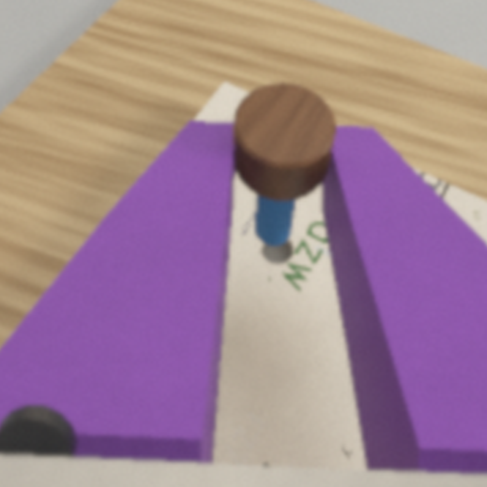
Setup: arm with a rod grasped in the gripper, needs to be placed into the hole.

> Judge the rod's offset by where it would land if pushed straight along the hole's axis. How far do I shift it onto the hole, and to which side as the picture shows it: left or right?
1 mm to the right

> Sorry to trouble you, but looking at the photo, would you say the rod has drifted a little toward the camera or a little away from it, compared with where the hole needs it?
toward

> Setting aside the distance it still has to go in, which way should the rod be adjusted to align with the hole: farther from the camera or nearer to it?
Farther

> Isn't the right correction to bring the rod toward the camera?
No

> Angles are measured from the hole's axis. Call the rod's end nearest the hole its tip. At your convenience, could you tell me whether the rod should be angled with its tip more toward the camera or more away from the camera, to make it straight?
Toward
